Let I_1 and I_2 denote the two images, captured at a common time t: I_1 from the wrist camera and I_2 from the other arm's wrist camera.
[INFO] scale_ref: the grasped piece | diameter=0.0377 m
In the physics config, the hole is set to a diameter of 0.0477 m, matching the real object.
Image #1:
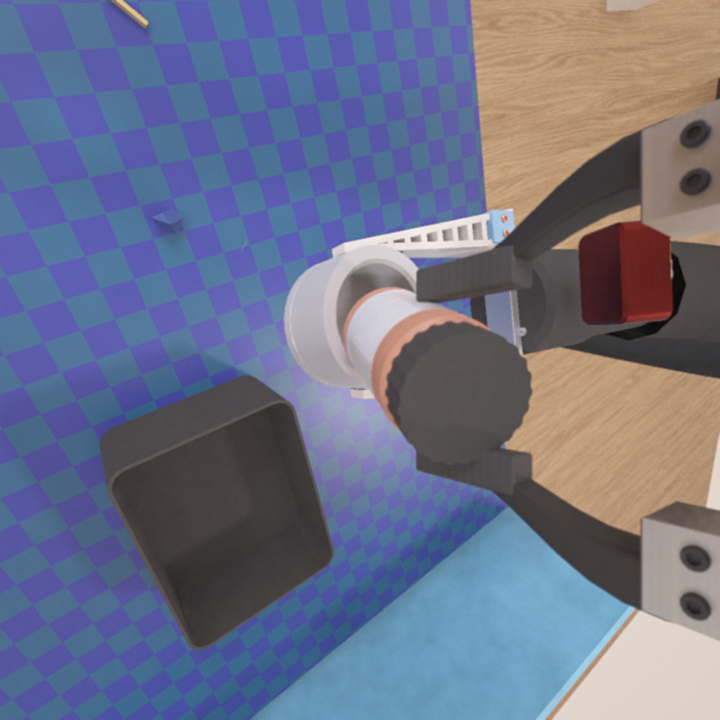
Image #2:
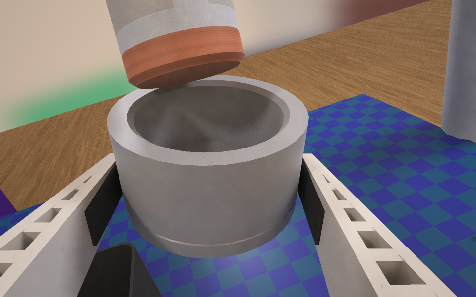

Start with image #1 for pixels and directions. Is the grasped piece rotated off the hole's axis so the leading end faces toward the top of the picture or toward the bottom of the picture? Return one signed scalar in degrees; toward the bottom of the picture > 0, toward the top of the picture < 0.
-14.1
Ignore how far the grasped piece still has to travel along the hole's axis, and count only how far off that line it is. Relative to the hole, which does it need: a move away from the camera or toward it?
away
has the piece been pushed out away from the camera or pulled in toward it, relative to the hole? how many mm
pulled in toward the camera, 7 mm
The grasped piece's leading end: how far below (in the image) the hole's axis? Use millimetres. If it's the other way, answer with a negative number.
7
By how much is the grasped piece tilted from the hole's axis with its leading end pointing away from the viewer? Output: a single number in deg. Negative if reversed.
26.2
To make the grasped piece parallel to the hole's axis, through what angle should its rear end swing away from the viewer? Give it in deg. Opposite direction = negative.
26.2
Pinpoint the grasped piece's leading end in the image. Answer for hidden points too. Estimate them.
(387,333)
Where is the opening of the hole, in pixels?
(384,317)
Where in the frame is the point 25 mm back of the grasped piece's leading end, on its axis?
(406,349)
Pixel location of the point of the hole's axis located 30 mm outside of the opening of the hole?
(435,309)
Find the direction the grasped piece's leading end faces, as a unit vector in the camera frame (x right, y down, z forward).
[-0.20, -0.31, 0.93]
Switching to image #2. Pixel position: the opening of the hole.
(209,108)
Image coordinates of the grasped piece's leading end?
(189,75)
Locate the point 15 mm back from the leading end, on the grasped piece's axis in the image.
(177,29)
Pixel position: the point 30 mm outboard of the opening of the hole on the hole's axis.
(206,7)
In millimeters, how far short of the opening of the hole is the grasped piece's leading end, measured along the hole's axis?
8 mm
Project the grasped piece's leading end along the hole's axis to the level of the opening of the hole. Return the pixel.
(191,99)
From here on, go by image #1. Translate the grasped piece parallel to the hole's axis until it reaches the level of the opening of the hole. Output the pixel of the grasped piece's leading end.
(374,334)
